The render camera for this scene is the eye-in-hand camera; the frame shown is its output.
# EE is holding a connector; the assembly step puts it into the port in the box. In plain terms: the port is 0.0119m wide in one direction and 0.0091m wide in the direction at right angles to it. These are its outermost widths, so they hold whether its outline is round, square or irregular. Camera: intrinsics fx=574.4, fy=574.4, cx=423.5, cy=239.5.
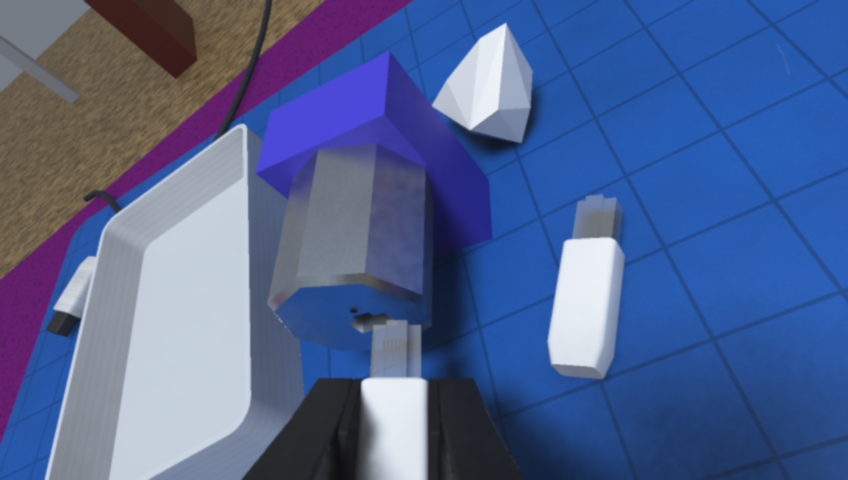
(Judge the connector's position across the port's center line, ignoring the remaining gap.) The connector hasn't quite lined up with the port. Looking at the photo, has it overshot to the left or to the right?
It has overshot to the right.
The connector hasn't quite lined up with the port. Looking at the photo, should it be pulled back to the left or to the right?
It should be pulled back to the left.
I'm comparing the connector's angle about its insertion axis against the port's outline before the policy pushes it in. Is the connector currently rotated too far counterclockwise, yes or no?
No.
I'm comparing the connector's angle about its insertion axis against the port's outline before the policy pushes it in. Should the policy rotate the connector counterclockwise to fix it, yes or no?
Yes.
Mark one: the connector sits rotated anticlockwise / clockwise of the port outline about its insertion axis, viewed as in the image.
clockwise
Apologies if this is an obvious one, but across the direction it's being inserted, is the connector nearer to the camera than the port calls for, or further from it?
nearer
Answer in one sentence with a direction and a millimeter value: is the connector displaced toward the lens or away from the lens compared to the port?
It is displaced 8.6 mm toward the lens.
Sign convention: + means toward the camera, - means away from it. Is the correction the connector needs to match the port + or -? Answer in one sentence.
The correction is -.
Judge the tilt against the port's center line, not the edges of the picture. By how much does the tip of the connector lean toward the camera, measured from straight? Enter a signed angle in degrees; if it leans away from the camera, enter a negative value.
-3.0°
